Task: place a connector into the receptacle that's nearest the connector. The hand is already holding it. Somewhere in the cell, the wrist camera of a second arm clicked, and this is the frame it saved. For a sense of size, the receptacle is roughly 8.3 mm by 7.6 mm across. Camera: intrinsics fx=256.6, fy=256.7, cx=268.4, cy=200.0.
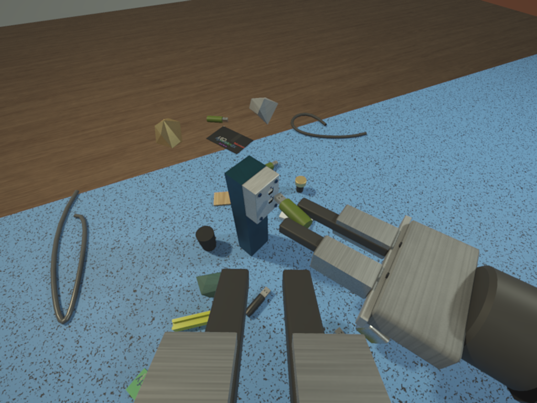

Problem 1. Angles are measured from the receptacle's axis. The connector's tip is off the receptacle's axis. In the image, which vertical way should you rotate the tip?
Down

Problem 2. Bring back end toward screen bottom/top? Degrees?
Toward screen top, 8°

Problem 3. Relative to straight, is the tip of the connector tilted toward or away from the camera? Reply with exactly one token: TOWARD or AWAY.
AWAY

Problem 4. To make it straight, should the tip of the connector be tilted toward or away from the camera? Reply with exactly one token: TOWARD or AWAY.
TOWARD

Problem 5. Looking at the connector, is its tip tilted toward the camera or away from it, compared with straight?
away
